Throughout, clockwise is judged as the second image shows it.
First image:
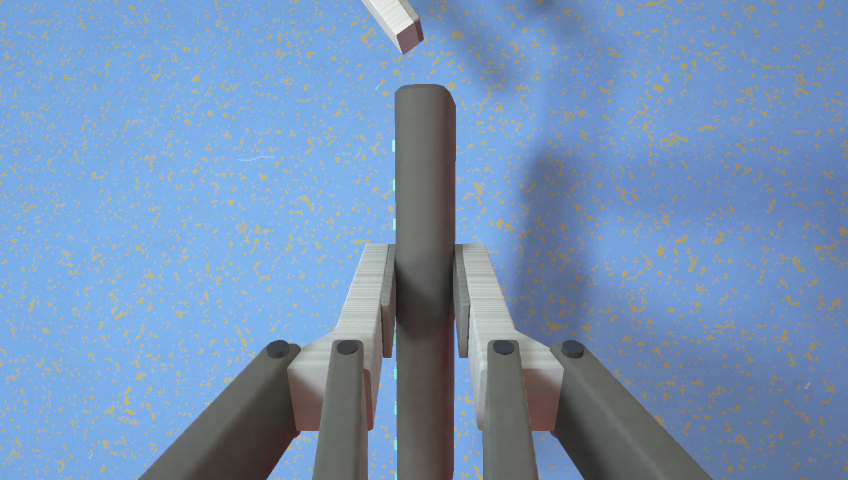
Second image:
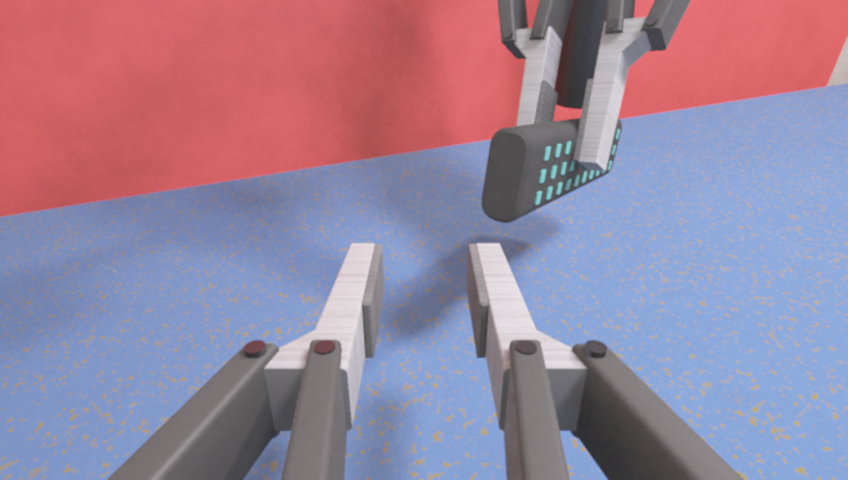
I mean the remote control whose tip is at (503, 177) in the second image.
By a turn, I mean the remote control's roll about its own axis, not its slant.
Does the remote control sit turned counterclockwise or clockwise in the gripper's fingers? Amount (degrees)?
clockwise, 8°
